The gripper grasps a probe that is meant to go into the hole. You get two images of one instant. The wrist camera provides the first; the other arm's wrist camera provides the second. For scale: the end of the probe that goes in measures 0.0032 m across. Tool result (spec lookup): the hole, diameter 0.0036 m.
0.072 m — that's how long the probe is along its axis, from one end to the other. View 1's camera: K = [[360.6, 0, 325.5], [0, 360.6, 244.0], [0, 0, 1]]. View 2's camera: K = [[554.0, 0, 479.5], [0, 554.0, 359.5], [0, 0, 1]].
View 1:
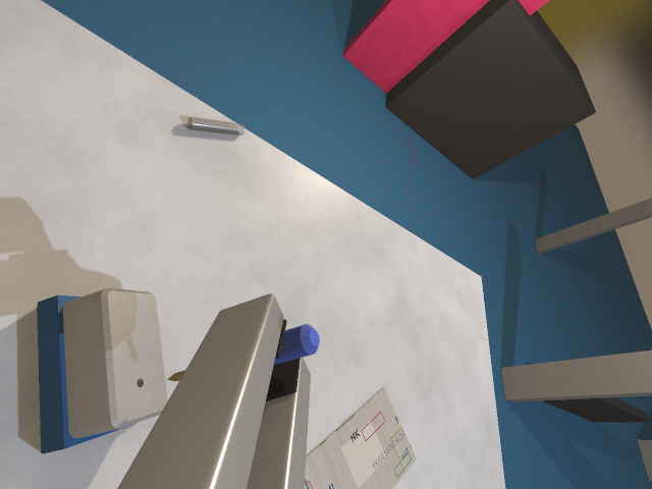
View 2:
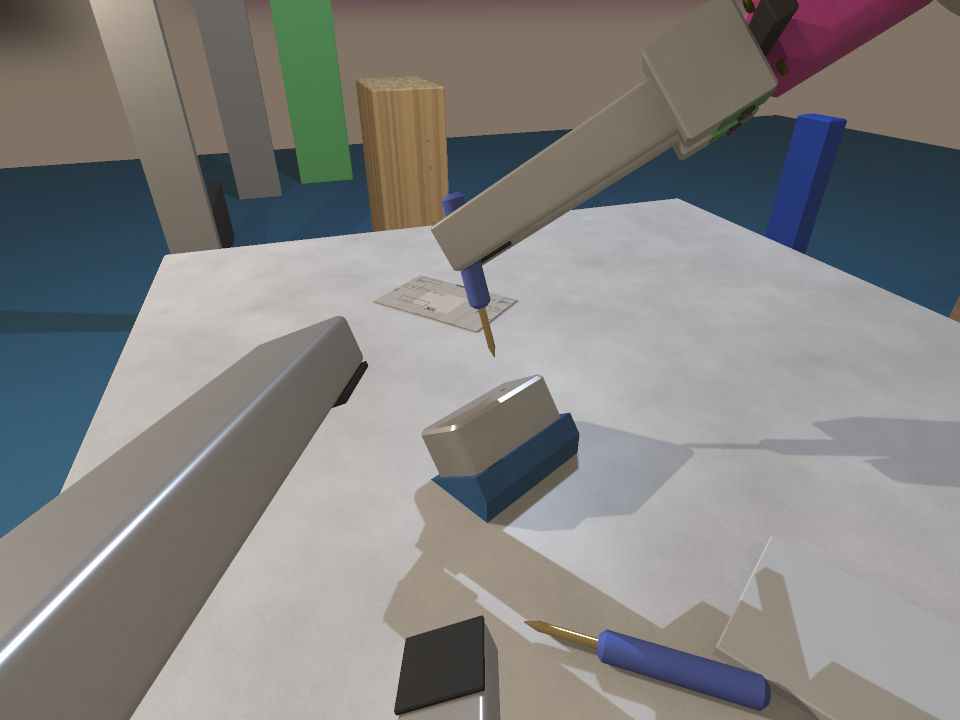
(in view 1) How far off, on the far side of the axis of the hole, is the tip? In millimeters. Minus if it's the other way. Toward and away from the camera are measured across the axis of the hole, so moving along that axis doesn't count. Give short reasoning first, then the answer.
View 1: tip at [168, 379], hole at [140, 382]
View 2: tip at [494, 357], hole at [503, 389]
Let g be the gap along the axis, d the offset away from view 1's camera, and s the offset downward in view 1
s ≈ 1.4 mm
In view 1 it looks 9.8 mm out along the axis: 0.74 g + 0.67 d = 9.8
In view 2 it looks 14.7 mm out along the axis: 0.99 g + 0.12 d + 0.09 s = 14.7
Solving: g = 14.9 mm, d = -1.9 mm
Answer: -1.9
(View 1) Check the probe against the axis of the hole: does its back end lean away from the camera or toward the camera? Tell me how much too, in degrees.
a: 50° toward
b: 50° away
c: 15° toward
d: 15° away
c
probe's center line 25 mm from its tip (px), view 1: [210, 367]
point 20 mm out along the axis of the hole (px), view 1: [181, 372]
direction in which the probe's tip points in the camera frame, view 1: [-0.82, 0.35, 0.45]
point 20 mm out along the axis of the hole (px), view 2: [485, 348]
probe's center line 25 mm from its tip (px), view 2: [480, 303]
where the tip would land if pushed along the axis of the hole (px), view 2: [508, 387]
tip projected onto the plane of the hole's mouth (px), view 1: [137, 387]
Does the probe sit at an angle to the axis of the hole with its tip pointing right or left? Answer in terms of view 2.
left
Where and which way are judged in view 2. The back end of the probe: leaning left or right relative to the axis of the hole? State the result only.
right
